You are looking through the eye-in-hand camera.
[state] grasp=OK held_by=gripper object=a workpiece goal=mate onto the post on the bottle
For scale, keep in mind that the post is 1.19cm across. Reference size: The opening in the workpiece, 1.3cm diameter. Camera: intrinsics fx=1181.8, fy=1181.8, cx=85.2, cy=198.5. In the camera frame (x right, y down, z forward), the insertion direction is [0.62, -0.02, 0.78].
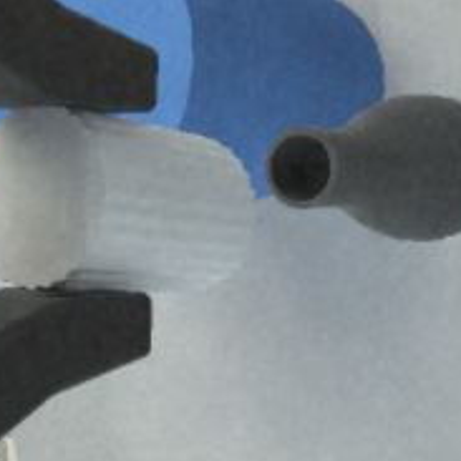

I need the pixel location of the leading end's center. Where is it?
(187, 214)
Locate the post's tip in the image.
(299, 167)
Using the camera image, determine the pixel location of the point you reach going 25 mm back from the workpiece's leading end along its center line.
(46, 197)
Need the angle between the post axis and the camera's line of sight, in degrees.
28°
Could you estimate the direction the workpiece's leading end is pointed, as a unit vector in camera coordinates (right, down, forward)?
[0.63, 0.08, 0.77]
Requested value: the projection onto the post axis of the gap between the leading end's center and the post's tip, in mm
38.8 mm
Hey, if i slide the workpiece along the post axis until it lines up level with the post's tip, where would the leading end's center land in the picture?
(339, 206)
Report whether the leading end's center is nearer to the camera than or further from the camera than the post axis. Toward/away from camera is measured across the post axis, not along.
Nearer
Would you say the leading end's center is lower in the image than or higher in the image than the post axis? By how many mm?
Lower, 5.6 mm
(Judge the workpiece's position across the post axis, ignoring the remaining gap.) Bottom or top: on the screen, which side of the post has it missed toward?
bottom
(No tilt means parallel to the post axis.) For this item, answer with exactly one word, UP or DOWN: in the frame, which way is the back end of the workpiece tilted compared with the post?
UP
